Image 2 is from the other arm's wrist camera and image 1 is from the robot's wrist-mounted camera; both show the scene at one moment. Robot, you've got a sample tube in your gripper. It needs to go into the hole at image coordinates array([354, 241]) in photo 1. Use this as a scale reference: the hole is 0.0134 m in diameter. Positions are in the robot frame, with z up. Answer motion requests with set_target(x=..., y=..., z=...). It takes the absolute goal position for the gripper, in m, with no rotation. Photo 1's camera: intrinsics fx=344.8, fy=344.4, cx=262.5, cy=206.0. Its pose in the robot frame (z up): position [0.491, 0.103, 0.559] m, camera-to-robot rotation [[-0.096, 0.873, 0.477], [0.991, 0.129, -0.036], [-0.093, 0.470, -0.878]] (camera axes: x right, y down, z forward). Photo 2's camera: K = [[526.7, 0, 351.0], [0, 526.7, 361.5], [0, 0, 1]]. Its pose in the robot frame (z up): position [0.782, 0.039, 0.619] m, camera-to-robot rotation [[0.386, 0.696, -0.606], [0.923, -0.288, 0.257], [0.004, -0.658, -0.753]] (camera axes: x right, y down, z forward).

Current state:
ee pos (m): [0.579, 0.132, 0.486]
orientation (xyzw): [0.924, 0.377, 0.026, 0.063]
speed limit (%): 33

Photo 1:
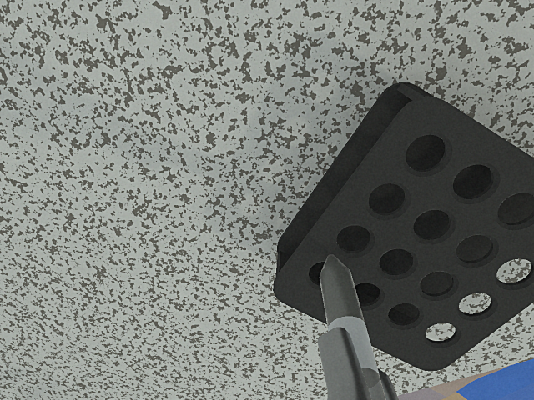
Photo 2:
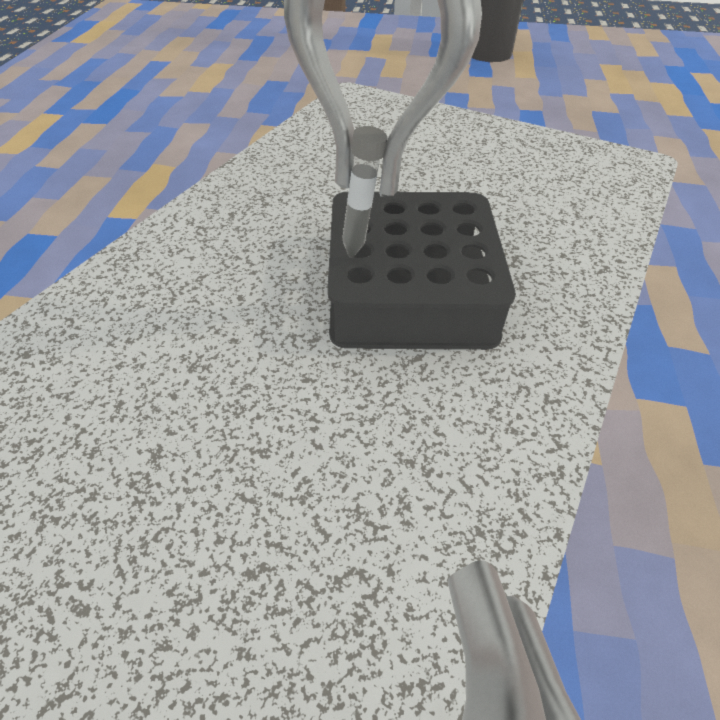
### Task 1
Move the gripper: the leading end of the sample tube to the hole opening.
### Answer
set_target(x=0.572, y=0.140, z=0.484)
